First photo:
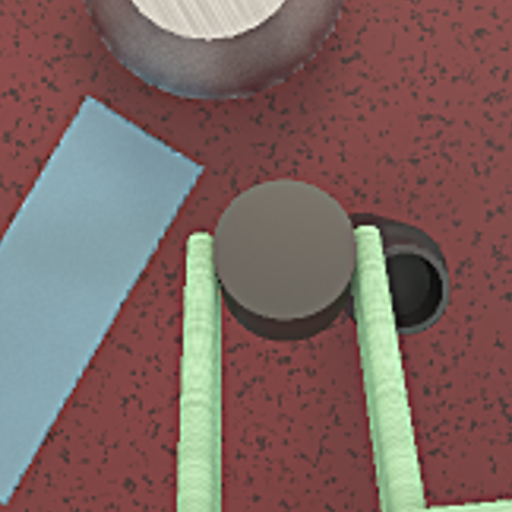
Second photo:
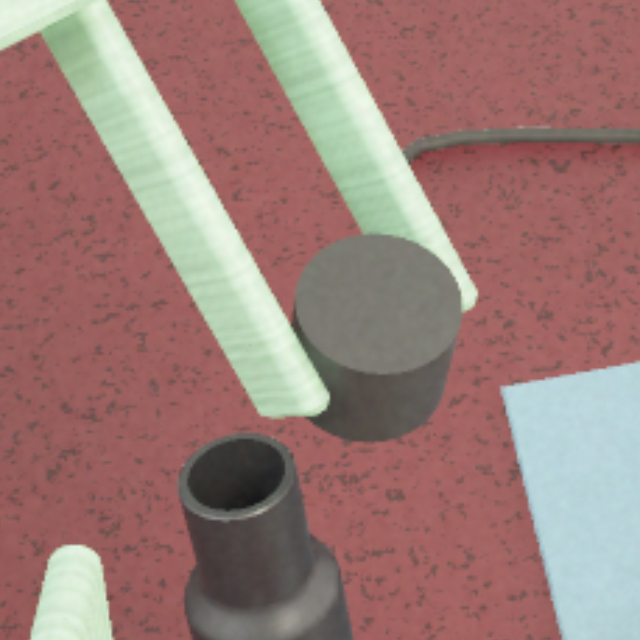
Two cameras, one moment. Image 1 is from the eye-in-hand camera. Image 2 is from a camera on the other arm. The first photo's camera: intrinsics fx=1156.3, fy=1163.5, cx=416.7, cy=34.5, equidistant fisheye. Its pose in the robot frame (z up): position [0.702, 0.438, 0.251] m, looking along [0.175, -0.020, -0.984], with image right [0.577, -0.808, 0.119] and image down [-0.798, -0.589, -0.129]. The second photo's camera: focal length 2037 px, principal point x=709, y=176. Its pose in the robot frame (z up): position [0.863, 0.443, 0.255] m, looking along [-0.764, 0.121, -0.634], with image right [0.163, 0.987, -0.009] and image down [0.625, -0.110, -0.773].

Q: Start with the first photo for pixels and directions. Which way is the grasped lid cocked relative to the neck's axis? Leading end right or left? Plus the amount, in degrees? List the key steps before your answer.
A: Leading end at x=285, y=278
10 mm back along its center line: x=285, y=259
If it were straight, that would be at x=286, y=284
The difference has a component of 1.0 px left
At about 7.69 px/mm, that's 1.0 / 7.69 = 0.1 mm
Its rear end leans asin(0.1 / 10) = 1° that way, so its leading end points right
Answer: 1 deg right
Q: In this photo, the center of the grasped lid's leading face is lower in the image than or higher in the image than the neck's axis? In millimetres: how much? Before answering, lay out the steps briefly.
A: Leading end at x=285, y=278, neck at x=405, y=290
Gap along the axis ≈ 5.0 mm
Pushed straight on, it lands at x=285, y=275
Its miss has a component of 15.0 px up in the image
Scale that way ≈ 6.97 px/mm
Offset = 15.0 / 6.97 = 2.2 mm
Answer: 2.2 mm higher
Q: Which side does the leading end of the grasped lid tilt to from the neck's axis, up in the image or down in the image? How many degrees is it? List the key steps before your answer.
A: Leading end at x=285, y=278
10 mm back along its center line: x=285, y=259
If it were straight, that would be at x=286, y=284
The difference has a component of 24.7 px up in the image
At about 7.68 px/mm, that's 24.7 / 7.68 = 3.2 mm
Its rear end leans asin(3.2 / 10) = 19° that way, so its leading end points down in the image
Answer: 19 deg down
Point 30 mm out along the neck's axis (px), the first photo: x=433, y=312
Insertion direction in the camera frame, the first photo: [-0.12, 0.13, 0.98]
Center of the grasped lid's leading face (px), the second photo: x=366, y=374
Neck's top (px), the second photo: x=236, y=474
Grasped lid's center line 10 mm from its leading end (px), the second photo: x=375, y=327
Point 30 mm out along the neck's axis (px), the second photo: x=190, y=275
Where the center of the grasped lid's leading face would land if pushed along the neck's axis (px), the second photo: x=371, y=404
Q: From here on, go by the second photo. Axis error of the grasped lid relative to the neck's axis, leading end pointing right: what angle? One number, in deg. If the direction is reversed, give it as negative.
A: -9
